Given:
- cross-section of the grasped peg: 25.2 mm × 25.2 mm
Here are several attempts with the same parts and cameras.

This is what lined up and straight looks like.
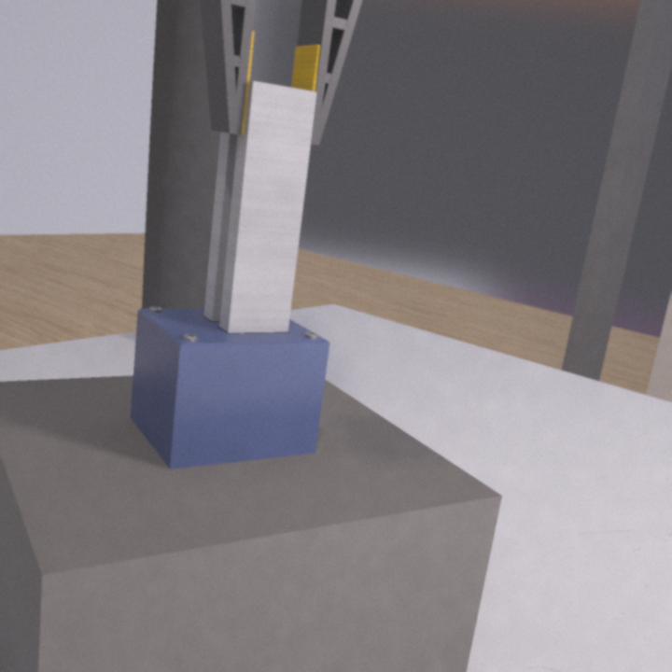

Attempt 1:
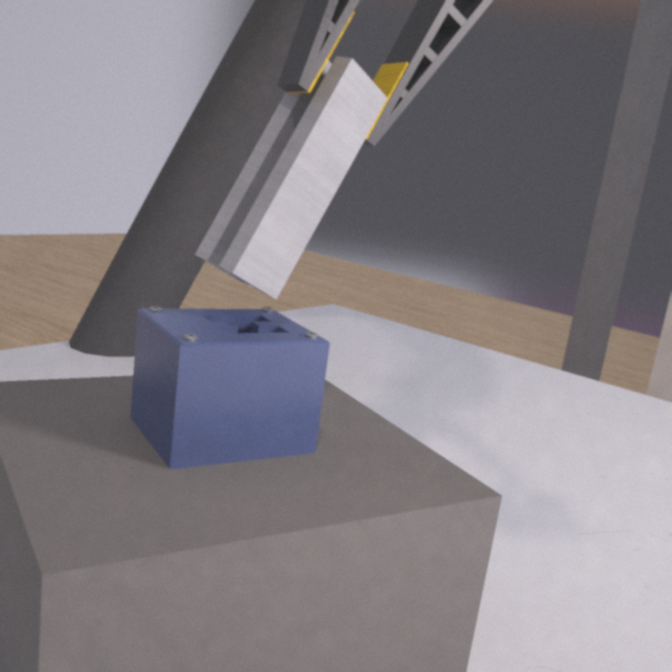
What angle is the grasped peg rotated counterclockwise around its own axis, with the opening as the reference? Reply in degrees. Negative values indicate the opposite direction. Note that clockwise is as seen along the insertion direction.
14
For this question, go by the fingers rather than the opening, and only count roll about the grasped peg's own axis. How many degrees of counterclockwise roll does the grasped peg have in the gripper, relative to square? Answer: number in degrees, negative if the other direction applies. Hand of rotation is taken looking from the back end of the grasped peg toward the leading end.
14
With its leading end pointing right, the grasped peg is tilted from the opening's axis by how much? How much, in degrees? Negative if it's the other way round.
-23
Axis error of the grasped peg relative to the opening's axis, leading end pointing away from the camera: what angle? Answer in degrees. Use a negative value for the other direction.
-14
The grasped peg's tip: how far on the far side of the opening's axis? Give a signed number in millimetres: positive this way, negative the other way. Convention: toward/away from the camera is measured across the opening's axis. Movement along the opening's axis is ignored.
-3
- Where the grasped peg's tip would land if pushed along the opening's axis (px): [231, 324]

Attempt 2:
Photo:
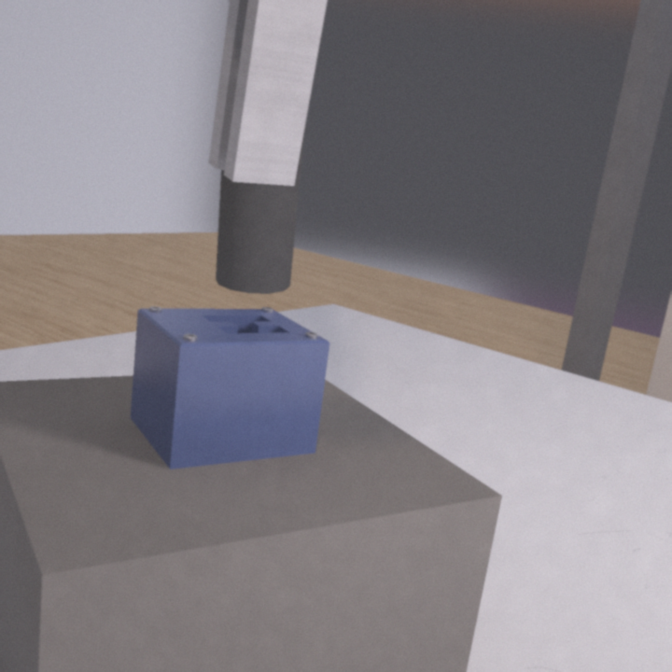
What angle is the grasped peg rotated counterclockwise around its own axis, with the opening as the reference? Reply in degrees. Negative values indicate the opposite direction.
0
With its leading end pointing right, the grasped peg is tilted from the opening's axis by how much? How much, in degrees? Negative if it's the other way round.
-3
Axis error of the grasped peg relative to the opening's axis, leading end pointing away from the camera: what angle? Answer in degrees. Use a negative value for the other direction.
10
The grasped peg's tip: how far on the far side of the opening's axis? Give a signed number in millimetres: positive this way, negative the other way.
6
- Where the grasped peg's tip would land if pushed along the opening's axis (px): [236, 319]

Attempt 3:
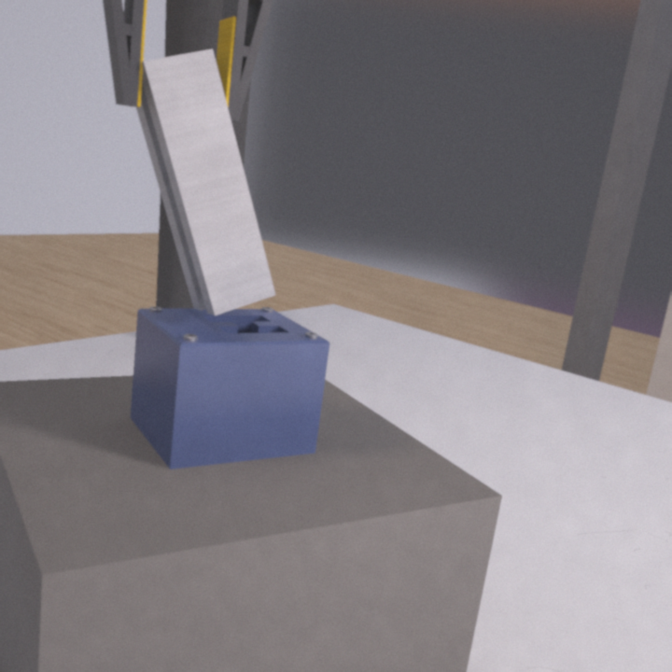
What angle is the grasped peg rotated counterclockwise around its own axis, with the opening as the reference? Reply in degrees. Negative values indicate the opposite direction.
-2
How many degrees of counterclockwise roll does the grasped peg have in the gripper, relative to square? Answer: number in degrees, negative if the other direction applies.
3
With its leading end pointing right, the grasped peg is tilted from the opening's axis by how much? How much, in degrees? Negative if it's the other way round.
20
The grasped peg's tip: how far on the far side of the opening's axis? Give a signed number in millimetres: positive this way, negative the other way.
-3
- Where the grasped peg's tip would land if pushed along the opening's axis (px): [231, 324]

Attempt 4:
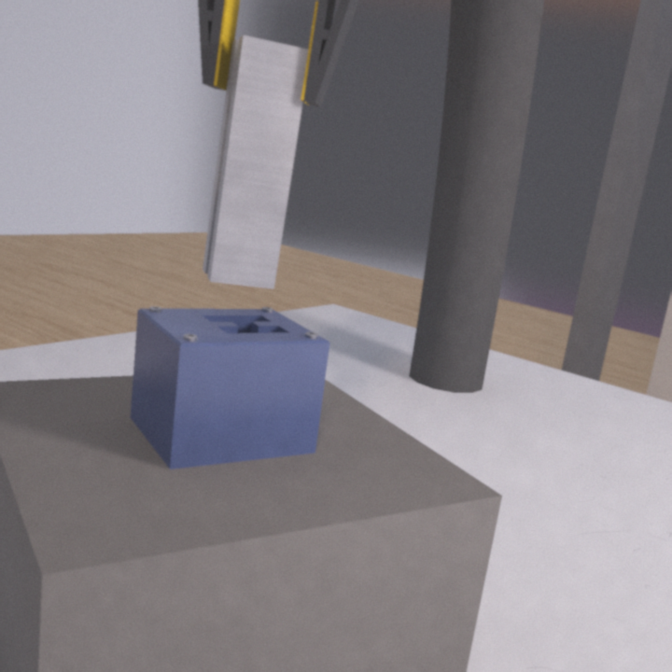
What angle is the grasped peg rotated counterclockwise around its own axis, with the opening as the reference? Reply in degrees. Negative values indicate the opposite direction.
-14
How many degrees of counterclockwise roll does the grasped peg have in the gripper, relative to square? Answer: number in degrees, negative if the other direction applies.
23
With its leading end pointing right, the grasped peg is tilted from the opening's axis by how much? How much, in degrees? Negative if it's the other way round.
-2
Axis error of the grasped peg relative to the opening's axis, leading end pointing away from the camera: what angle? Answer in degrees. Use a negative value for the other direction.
-1
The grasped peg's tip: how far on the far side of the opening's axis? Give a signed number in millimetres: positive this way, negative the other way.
11
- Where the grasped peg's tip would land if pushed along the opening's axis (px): [233, 316]
